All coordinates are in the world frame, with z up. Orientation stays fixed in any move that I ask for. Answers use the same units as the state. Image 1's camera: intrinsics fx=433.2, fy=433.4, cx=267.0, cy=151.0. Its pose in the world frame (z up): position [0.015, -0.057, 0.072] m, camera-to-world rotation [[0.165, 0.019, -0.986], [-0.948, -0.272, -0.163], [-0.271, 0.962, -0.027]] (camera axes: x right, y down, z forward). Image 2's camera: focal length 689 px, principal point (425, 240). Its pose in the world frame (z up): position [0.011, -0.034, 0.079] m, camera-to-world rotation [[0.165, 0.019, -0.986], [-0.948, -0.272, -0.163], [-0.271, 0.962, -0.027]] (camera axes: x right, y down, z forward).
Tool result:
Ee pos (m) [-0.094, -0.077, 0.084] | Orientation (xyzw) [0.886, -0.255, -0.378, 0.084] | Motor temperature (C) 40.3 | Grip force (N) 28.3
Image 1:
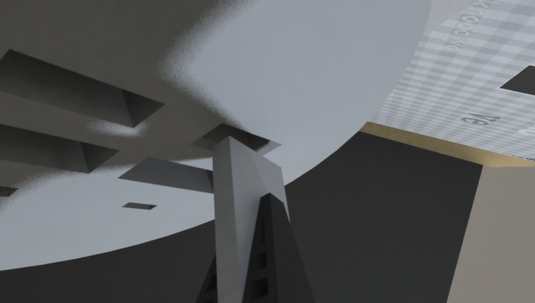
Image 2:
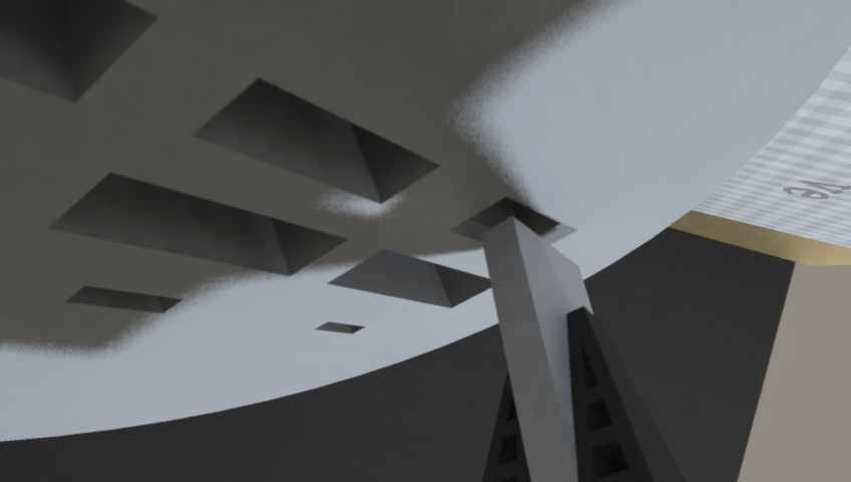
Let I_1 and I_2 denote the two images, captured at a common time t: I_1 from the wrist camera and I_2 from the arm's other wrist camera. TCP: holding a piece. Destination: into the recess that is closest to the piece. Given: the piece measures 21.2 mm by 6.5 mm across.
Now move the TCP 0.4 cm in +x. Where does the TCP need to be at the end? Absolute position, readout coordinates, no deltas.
[-0.090, -0.077, 0.084]
